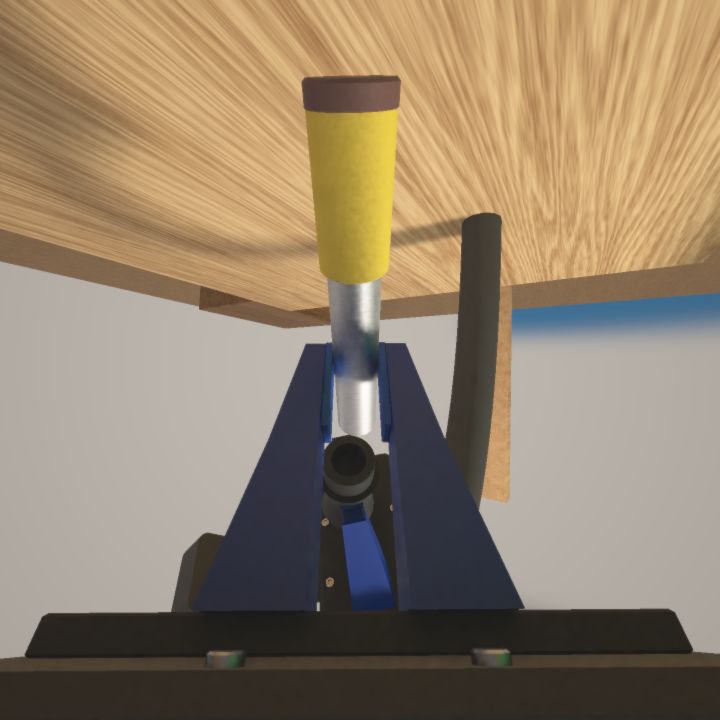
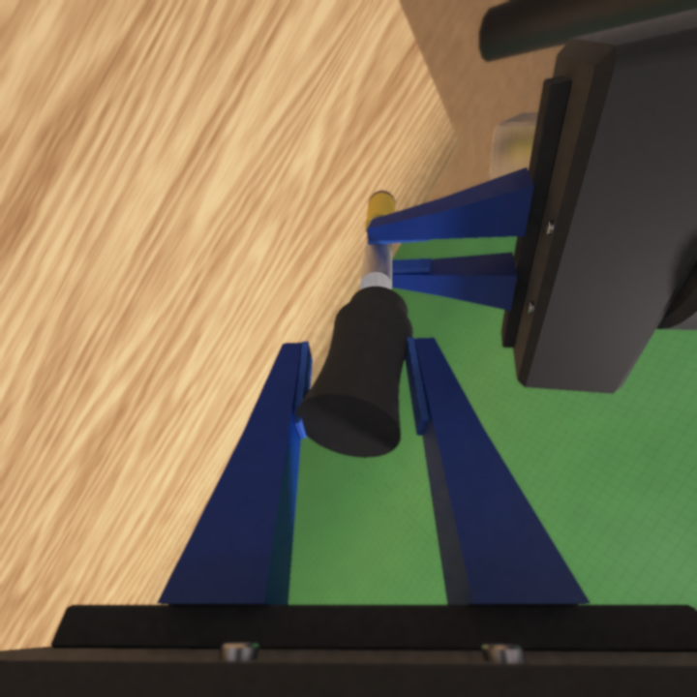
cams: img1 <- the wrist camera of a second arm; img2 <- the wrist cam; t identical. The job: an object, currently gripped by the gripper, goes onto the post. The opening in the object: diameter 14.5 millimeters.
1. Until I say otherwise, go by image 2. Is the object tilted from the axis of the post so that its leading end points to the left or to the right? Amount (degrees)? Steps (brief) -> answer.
Leading end at (377, 311)
50 mm back along its center line: (348, 423)
If it were straight, that would be at (371, 428)
The difference has a component of 23.1 px to the left
At about 3.86 px/mm, that's 23.1 / 3.86 = 6.0 mm
Its tail end leans asin(6.0 / 50) = 7° that way, so its leading end points to the right
Final answer: 7° right
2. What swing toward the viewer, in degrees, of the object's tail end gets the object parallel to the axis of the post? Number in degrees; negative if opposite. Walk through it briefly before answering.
Leading end at (377, 311)
50 mm back along its center line: (348, 423)
If it were straight, that would be at (371, 428)
The difference has a component of 1.6 px toward the viewer
At about 2.13 px/mm, that's 1.6 / 2.13 = 0.8 mm
Its tail end leans asin(0.8 / 50) = 1° that way, so its leading end points away from the viewer
Final answer: -1
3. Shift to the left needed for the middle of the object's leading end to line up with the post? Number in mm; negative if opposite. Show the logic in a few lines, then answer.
Leading end at (377, 311), post at (375, 286)
Gap along the axis ≈ 23.0 mm
Pushed straight on, it lands at (379, 278)
Its miss has a component of 3.2 px to the right
Scale that way ≈ 2.35 px/mm
Offset = 3.2 / 2.35 = 1.4 mm
Final answer: +1.4
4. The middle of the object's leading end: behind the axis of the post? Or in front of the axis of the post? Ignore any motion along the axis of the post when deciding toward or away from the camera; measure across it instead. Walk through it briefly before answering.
Image 2: leading end at (377, 311), post at (375, 286)
Image 1: leading end at (348, 459), post at (356, 420)
Let g be the gap along the axis, d the offset away from image 2's camera, and s the offset to the right in image 2
s ≈ 1.3 mm
In image 2 it looks 9.2 mm out along the axis: 0.54 g + 0.84 d - 0.01 s = 9.2
In image 1 it looks 15.7 mm out along the axis: 0.61 g - 0.14 d + 0.78 s = 15.7
Solving: g = 23.2 mm, d = -3.9 mm
Final answer: in front
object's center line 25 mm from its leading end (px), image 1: (348, 482)
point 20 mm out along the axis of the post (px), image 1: (357, 450)
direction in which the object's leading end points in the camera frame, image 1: [0.02, -0.66, -0.75]
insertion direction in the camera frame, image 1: [-0.01, -0.74, -0.67]
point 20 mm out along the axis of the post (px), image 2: (374, 314)
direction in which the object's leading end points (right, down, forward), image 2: [0.23, -0.67, 0.71]
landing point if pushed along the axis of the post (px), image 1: (347, 424)
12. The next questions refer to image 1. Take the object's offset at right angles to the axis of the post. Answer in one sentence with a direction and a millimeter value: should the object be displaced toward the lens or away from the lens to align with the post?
It should be displaced 1.9 mm away from the lens.
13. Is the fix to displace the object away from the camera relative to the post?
Yes
